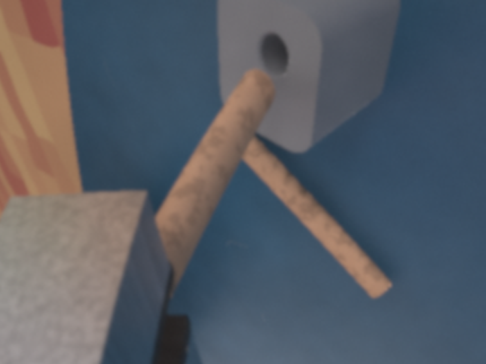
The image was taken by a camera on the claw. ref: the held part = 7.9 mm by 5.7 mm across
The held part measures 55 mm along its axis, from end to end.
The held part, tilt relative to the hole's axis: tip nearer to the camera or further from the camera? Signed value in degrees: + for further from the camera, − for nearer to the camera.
15

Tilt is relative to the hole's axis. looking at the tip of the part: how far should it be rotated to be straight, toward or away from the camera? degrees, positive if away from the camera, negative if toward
-15°

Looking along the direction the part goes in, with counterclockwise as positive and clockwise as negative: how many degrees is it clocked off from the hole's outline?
5°

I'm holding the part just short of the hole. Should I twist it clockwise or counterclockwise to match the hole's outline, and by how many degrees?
Clockwise, 5 degrees.

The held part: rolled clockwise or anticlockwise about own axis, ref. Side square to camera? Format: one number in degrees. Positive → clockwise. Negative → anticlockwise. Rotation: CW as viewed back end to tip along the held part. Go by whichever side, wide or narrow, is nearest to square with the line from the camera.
-30

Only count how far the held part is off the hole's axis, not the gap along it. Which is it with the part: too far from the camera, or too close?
Too far from the camera, 3.0 mm.

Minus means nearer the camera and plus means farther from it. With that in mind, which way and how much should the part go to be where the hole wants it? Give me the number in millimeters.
-3.0 mm

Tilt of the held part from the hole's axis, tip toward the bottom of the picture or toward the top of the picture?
up

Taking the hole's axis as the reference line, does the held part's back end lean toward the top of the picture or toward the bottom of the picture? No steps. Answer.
down

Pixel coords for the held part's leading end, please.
[259, 88]

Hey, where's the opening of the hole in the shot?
[272, 56]

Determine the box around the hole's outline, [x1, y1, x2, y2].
[259, 34, 287, 77]

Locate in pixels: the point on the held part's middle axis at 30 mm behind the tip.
[181, 221]

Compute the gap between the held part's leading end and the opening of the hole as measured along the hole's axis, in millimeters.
3.5 mm

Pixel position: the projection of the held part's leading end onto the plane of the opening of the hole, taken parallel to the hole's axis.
[273, 79]

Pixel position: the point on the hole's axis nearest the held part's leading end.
[258, 64]
